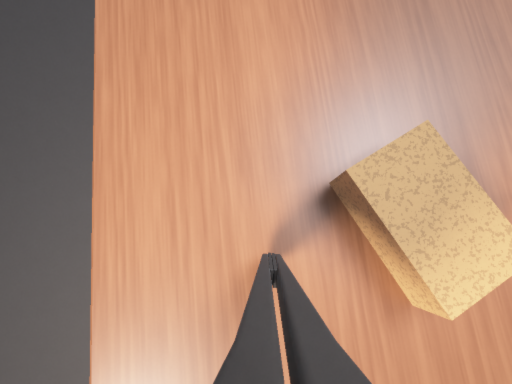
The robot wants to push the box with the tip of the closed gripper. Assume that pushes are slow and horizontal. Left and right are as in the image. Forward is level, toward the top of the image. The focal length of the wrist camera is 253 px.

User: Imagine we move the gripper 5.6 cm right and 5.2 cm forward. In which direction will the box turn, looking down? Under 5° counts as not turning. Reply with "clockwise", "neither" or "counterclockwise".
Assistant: clockwise
